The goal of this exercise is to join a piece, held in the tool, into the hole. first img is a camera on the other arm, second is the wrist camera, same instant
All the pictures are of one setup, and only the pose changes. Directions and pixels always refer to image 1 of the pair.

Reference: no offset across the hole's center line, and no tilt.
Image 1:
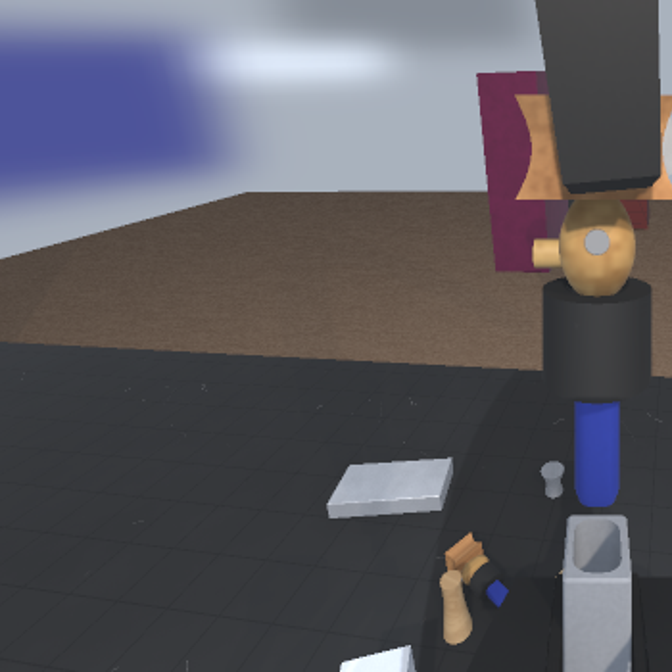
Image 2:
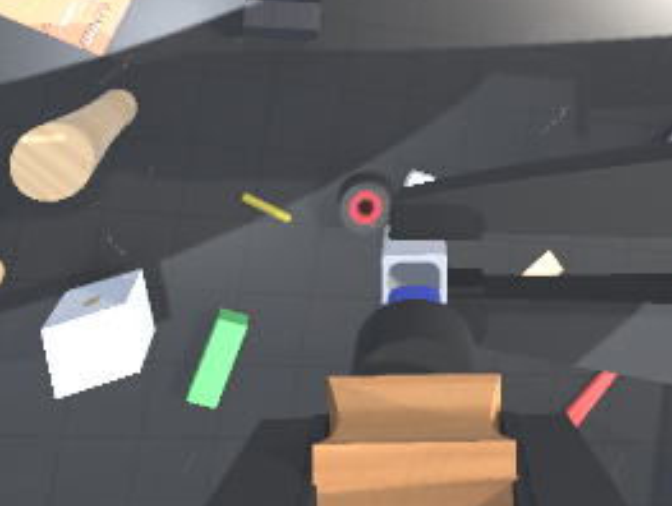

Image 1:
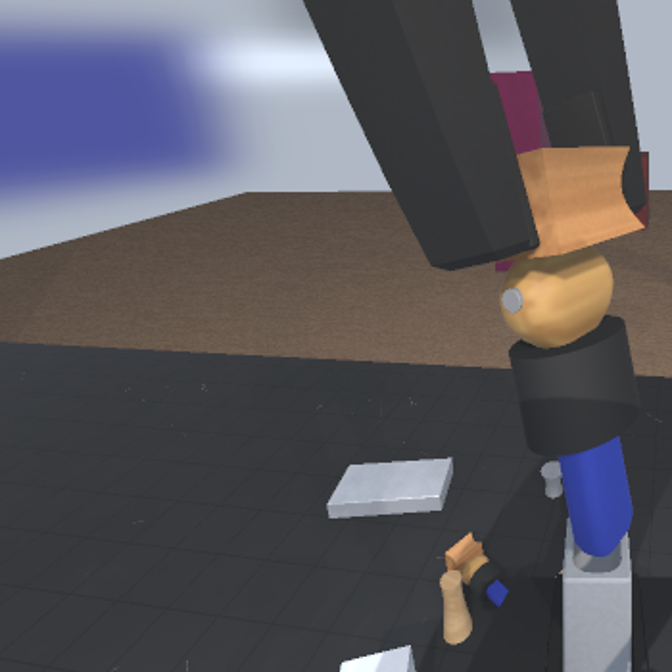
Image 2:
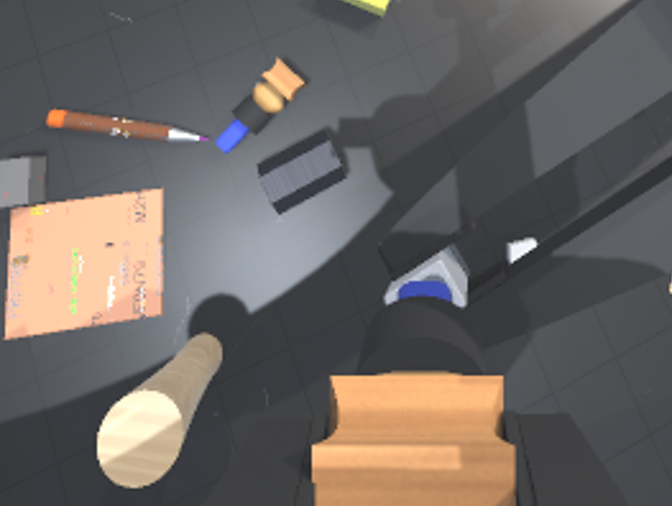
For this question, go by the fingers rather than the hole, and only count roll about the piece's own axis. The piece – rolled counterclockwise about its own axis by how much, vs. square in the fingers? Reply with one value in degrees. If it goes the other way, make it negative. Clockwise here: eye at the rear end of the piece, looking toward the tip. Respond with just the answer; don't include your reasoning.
0
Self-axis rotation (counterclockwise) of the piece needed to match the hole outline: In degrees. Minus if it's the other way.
+32
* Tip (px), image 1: (606, 536)
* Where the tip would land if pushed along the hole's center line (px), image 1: (606, 549)

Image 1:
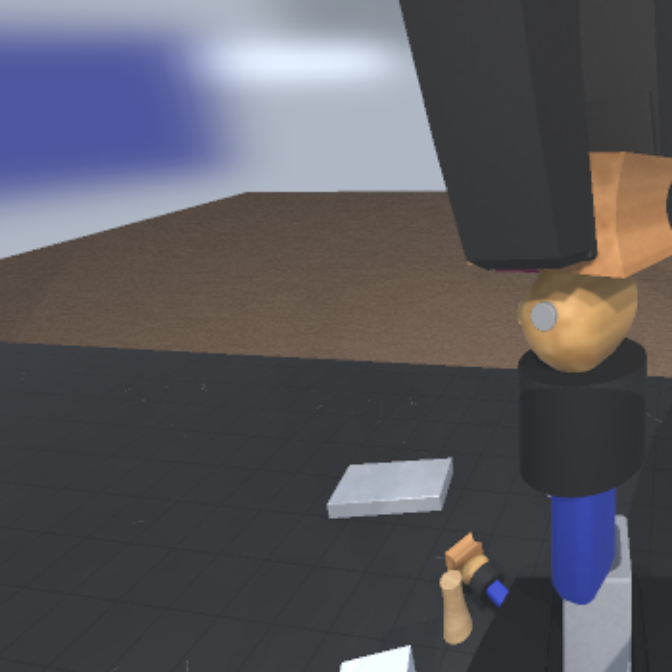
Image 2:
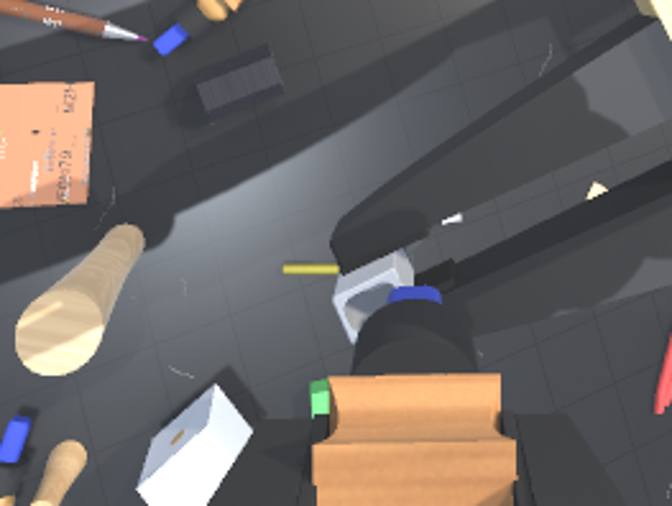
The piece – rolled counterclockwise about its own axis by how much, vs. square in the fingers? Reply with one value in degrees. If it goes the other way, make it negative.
0
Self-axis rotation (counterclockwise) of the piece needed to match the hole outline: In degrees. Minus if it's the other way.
+25
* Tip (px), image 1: (584, 578)
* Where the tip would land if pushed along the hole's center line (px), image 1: (584, 587)

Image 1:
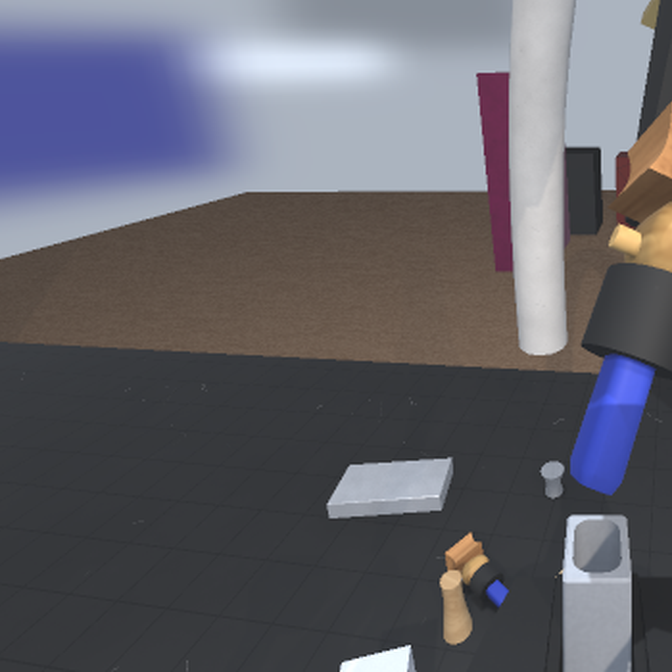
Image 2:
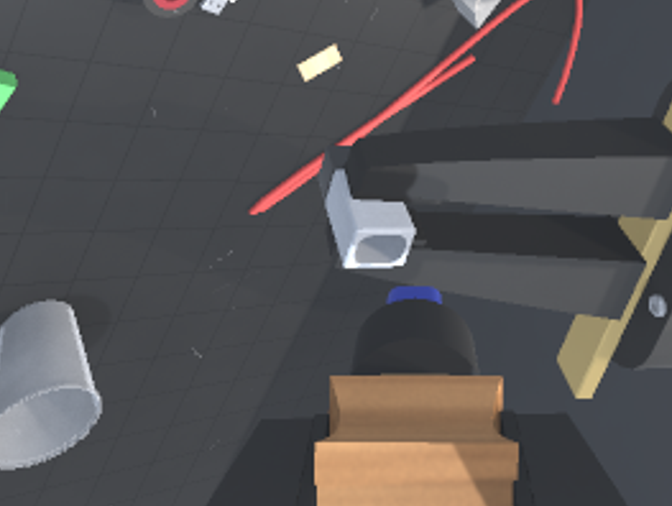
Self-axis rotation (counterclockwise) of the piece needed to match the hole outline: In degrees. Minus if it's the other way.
-12
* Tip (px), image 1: (590, 484)
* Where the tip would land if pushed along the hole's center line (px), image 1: (590, 562)
